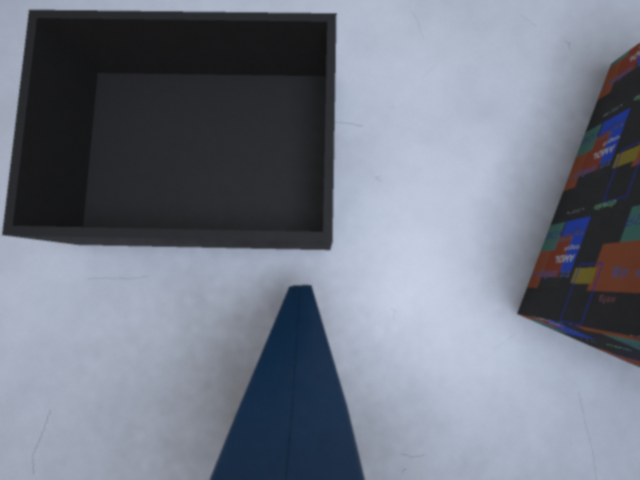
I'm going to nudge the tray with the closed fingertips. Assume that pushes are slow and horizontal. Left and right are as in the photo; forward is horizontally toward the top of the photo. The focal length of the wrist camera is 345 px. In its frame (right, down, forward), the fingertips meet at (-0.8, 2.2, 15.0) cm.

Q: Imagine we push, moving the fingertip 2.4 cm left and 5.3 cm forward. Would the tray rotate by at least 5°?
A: Yes

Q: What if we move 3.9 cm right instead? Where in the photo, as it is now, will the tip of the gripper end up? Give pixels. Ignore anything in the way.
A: (390, 290)

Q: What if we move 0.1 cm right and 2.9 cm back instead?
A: (302, 358)

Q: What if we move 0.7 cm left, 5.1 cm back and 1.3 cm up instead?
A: (280, 425)

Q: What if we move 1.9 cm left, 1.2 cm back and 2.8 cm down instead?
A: (267, 311)
